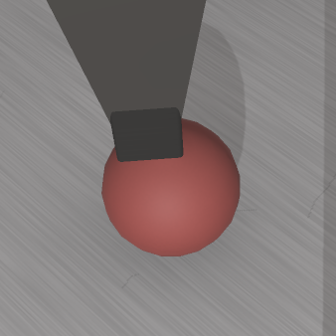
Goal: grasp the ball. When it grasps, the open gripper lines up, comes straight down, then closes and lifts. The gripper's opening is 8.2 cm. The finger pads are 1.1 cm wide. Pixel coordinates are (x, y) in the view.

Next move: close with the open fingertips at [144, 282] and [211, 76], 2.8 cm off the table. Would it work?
Yes
